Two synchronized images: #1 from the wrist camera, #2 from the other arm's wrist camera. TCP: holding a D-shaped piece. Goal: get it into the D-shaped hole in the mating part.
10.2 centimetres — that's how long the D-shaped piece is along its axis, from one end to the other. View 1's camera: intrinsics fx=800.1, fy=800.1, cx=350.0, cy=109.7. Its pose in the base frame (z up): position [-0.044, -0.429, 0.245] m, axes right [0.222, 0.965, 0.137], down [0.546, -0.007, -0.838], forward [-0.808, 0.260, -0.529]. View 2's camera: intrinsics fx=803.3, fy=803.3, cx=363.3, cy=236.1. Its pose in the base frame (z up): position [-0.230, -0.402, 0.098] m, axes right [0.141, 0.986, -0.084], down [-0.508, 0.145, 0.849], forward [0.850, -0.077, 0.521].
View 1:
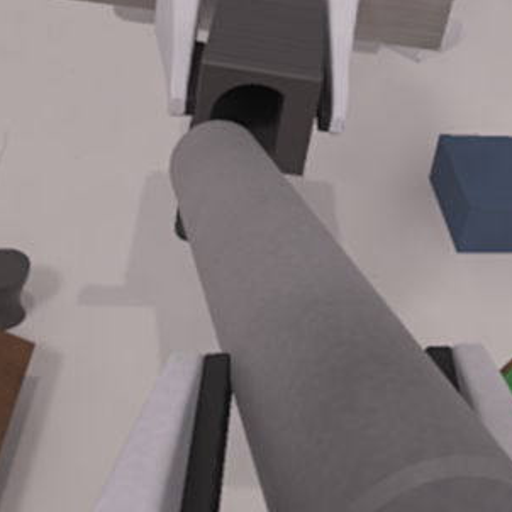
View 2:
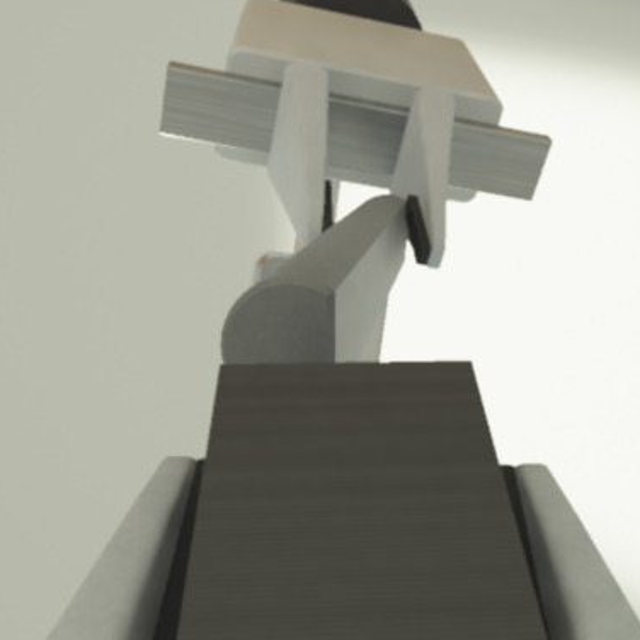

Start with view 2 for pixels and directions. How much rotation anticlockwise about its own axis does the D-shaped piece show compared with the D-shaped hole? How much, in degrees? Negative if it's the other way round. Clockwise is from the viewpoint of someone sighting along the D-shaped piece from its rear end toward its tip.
-1.4

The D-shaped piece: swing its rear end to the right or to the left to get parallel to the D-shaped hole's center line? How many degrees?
11.1° left

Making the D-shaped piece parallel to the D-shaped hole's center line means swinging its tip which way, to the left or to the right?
Right
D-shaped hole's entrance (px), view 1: [254, 122]

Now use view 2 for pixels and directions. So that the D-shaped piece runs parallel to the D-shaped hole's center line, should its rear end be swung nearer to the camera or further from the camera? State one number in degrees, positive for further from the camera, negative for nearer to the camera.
-21.8

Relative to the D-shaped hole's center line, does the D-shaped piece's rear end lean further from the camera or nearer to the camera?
Further

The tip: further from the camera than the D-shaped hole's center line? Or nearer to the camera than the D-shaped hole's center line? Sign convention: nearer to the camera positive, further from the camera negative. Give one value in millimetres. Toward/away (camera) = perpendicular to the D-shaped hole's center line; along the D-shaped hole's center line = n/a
+2

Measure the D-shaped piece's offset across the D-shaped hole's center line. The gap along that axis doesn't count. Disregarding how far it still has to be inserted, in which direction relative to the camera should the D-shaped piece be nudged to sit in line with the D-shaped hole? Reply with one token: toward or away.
away
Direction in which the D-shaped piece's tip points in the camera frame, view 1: [-0.29, -0.19, 0.94]
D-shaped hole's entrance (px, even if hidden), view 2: [345, 451]
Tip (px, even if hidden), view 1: [216, 165]
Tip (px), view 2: [291, 351]
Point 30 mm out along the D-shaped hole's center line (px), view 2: [337, 283]
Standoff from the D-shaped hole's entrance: 14 mm
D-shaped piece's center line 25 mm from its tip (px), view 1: [238, 207]
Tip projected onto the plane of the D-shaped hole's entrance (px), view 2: [288, 439]
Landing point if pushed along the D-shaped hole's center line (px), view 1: [224, 125]
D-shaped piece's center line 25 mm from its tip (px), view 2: [330, 301]
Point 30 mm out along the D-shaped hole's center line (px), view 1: [241, 219]
